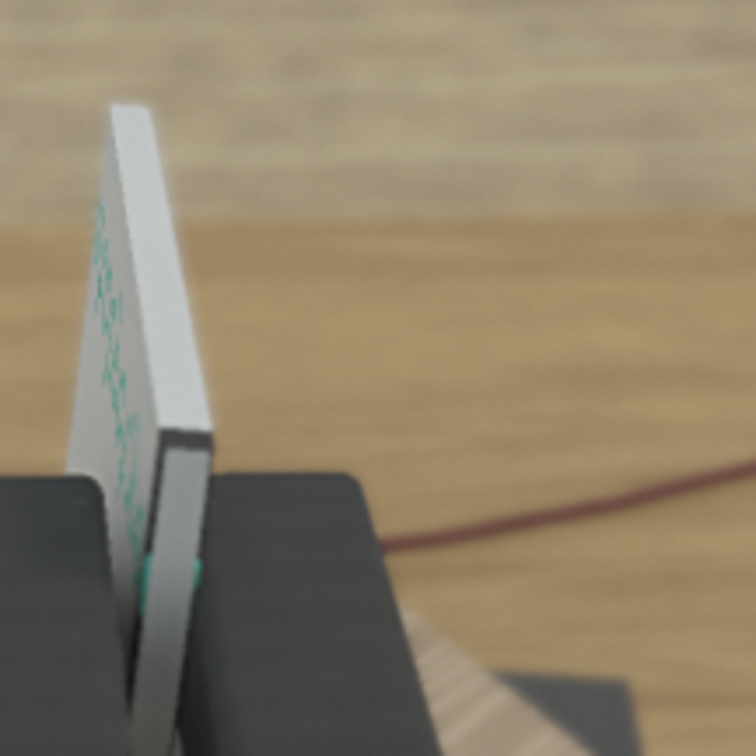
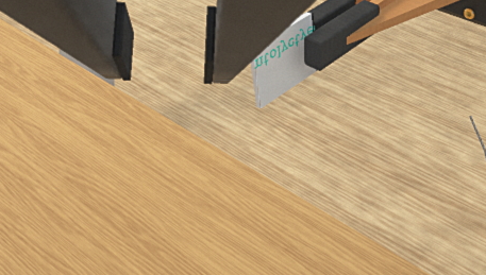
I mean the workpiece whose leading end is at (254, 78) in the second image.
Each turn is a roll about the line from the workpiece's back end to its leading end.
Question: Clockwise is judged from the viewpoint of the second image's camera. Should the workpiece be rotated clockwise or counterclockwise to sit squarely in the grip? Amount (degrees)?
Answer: 6 degrees clockwise
